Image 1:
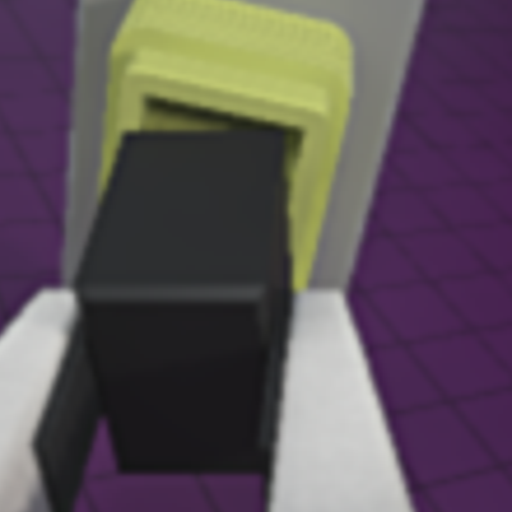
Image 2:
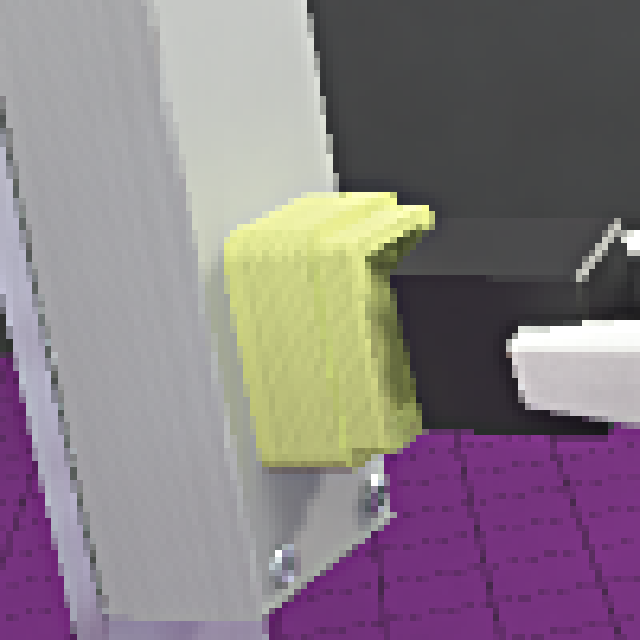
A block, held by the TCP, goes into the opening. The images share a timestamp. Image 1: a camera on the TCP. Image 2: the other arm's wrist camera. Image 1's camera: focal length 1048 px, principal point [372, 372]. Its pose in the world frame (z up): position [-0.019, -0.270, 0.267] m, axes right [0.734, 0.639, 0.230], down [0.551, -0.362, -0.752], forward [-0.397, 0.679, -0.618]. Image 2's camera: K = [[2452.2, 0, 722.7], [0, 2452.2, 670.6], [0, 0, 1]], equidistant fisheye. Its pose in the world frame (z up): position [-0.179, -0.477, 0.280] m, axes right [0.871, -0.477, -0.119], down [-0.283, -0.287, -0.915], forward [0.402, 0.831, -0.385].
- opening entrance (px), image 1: [209, 210]
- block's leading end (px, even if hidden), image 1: [216, 221]
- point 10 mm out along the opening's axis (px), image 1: [196, 265]
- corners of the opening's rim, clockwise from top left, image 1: [143, 93], [305, 128], [266, 310], [123, 283]
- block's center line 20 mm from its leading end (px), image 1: [192, 355]
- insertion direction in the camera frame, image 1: [0.00, -0.63, 0.77]
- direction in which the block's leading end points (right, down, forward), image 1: [0.00, -0.68, 0.73]
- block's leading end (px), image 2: [426, 323]
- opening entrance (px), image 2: [409, 327]
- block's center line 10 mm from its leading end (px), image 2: [501, 325]
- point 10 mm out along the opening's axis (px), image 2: [482, 324]
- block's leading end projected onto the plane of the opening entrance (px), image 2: [412, 324]
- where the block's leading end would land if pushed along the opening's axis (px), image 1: [218, 211]
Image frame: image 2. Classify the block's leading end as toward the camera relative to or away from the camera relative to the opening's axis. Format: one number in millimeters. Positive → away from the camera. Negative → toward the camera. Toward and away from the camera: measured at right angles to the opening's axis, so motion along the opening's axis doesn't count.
+0.9
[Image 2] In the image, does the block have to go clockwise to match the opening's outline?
Yes.
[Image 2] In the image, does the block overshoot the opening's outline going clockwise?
No.
